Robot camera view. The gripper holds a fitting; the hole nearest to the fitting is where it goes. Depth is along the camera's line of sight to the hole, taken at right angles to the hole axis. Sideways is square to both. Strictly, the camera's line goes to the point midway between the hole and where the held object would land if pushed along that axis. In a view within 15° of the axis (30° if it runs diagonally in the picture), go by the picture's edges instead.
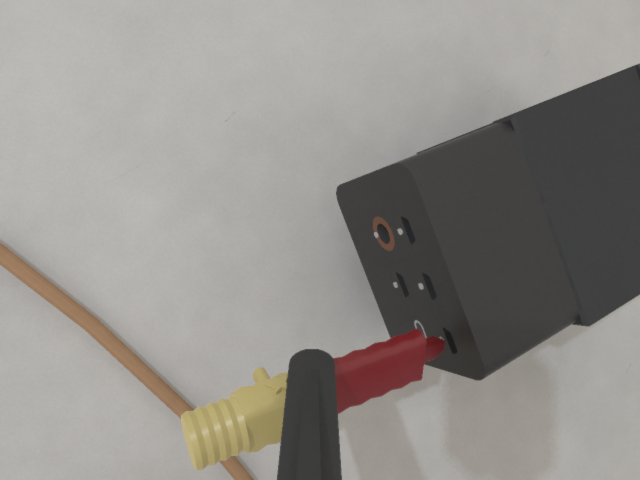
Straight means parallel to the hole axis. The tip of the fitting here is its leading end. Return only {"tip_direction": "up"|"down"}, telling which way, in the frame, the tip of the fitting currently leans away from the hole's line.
{"tip_direction": "down"}
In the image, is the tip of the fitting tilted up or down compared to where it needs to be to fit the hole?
down
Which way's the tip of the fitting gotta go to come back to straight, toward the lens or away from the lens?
Toward
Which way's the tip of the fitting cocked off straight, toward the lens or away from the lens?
Away
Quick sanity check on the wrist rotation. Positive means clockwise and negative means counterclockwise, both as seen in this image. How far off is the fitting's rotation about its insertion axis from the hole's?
30°
